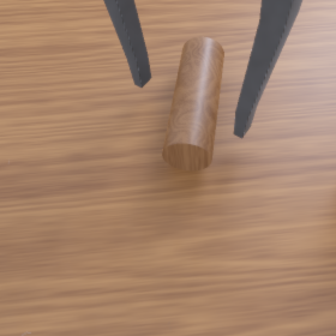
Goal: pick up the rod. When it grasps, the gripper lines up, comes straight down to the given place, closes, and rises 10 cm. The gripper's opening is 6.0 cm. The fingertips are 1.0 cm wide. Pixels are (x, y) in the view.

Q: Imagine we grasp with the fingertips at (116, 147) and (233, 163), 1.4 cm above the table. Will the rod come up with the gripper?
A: Yes
